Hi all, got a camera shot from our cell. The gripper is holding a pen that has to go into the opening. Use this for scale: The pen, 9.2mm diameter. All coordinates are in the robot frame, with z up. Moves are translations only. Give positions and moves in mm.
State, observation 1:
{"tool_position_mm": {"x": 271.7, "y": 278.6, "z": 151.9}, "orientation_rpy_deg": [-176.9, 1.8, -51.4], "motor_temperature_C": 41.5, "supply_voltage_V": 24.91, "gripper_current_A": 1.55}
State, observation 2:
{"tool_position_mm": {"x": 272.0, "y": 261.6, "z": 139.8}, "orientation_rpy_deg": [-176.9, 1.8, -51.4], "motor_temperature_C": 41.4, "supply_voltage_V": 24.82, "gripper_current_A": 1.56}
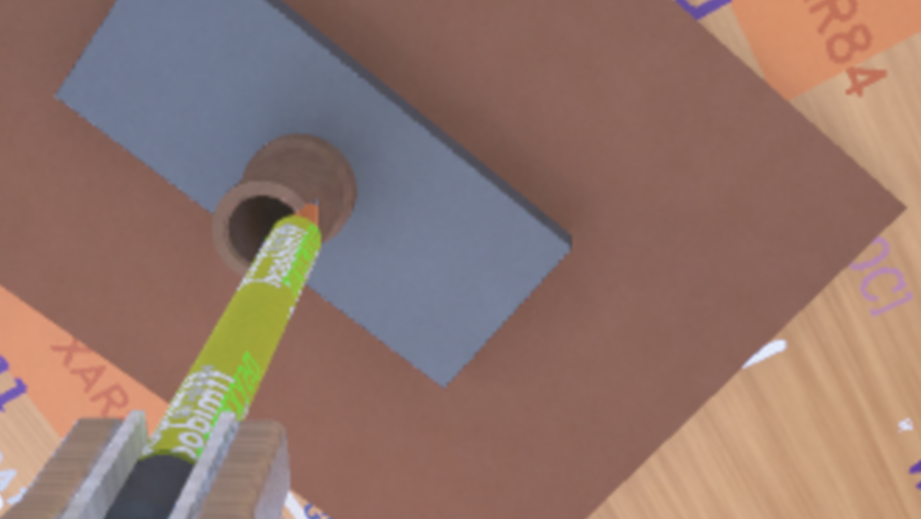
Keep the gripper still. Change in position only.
{"x": 0.0, "y": 0.0, "z": 0.0}
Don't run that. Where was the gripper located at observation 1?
{"x": 271.7, "y": 278.6, "z": 151.9}
